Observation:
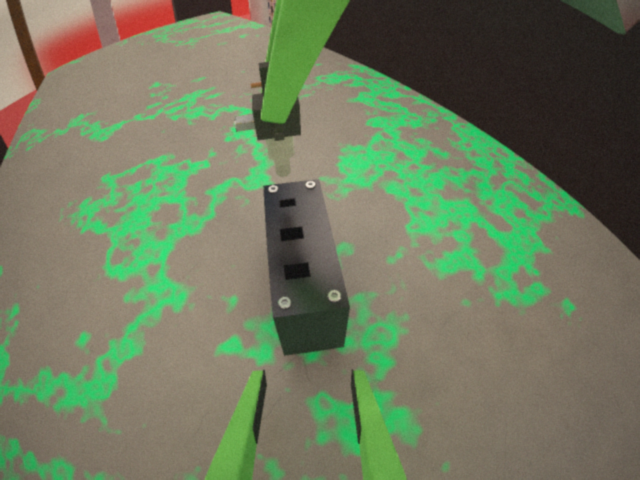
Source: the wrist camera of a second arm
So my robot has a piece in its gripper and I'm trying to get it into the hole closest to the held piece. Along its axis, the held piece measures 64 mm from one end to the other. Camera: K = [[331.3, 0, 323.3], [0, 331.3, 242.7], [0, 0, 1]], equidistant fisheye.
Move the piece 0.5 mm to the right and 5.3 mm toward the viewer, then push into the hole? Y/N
No. Tilt the piece's tail end 10.5° away from the viewer, pivoting on its tip. Then make that move, and guide it straight in.
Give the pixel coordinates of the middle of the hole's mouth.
[287, 202]
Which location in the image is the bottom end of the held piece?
[283, 175]
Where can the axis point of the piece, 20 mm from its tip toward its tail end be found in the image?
[280, 146]
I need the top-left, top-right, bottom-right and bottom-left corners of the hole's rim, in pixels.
[279, 199], [294, 198], [295, 205], [280, 207]
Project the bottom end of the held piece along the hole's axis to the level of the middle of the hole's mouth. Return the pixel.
[285, 196]
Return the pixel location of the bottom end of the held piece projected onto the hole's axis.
[285, 181]
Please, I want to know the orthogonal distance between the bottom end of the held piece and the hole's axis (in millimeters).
5.3
